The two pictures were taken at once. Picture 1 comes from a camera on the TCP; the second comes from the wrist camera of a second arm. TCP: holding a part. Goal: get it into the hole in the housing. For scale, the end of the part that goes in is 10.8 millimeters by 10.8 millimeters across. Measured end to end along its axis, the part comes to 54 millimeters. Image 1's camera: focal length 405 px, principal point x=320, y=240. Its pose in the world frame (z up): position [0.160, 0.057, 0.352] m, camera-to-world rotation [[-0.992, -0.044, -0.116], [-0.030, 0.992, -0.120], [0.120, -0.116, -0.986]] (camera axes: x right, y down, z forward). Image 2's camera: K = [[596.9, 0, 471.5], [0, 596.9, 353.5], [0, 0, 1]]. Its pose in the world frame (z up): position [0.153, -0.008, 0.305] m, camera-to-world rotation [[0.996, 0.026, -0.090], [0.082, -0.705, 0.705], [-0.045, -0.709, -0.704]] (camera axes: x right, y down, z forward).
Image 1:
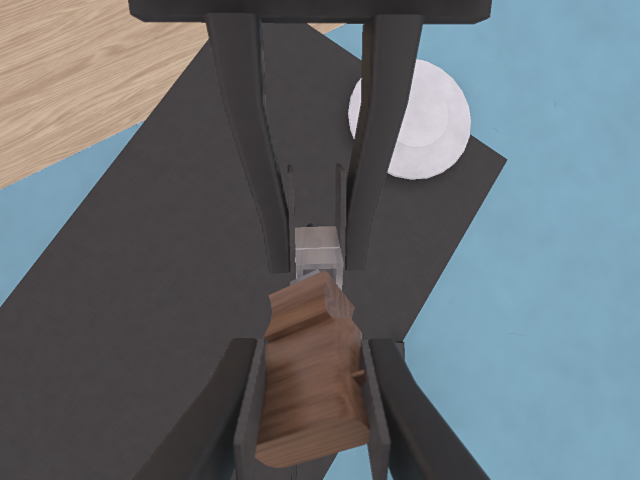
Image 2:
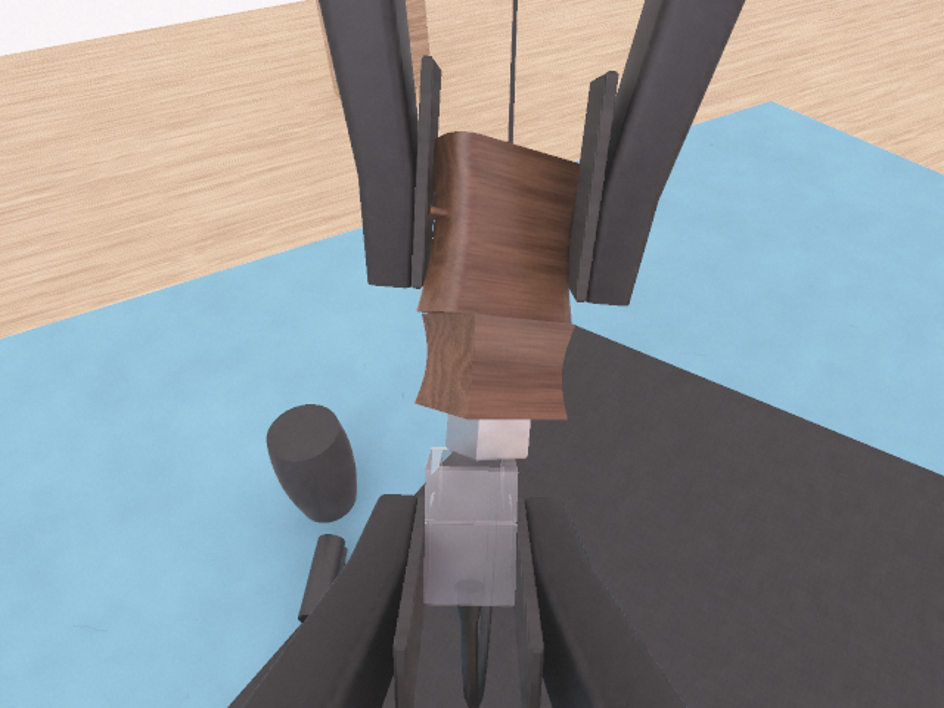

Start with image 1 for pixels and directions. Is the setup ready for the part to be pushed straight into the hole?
Not yet. Tilt the part's back end 4° right and 4° closer to the camera, pivoting on its leading end. Twist it 31° clockwise, as seen from its back end. Shift the part 2.5 mm right. Then guide it straight in.
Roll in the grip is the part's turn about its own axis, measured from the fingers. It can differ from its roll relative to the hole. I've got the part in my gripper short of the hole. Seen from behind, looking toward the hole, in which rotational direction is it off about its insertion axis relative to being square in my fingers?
Counter-clockwise
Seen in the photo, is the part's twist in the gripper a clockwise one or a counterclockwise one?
It's a counterclockwise twist.
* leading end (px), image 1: x=312, y=284
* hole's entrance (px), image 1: x=319, y=282
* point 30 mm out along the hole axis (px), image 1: x=327, y=350
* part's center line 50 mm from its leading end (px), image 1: x=311, y=430
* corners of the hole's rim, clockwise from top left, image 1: x=302, y=269, x=336, y=268, x=335, y=294, x=303, y=295
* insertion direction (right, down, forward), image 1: [-0.07, -0.54, 0.84]
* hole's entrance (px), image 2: x=471, y=458
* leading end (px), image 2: x=485, y=453
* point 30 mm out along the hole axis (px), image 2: x=474, y=291
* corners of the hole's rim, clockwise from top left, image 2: x=442, y=449, x=501, y=450, x=504, y=467, x=439, y=466
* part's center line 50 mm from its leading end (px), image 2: x=508, y=177
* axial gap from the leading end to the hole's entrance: 0.8 mm
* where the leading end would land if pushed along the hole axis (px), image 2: x=485, y=457
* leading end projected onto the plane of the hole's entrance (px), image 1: x=312, y=283
